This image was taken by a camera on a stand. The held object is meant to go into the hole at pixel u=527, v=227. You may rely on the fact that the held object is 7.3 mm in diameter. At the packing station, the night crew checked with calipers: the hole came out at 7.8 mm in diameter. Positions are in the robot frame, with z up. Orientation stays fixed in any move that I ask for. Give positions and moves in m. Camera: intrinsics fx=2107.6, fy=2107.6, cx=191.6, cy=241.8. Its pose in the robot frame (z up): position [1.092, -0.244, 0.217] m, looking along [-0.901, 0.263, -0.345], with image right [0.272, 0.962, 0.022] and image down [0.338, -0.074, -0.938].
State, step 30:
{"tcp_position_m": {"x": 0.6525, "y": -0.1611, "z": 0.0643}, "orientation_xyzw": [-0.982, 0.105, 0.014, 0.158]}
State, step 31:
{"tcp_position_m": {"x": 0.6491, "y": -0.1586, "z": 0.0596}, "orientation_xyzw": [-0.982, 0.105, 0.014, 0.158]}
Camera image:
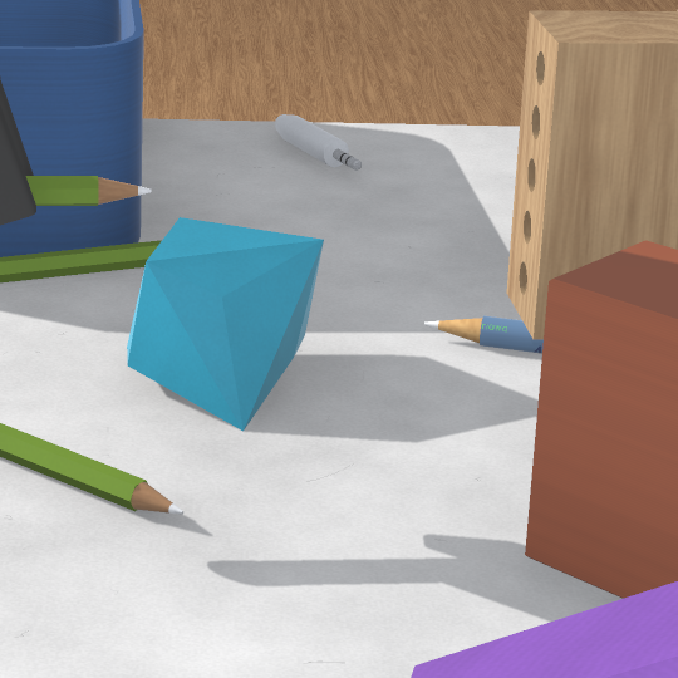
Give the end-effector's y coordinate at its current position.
-0.1586 m
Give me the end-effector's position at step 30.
{"x": 0.6525, "y": -0.1611, "z": 0.0643}
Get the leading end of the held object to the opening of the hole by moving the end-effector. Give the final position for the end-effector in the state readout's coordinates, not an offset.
{"x": 0.6665, "y": -0.0730, "z": 0.0504}
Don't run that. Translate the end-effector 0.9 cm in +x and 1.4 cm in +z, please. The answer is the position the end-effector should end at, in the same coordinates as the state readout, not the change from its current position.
{"x": 0.6581, "y": -0.1586, "z": 0.0736}
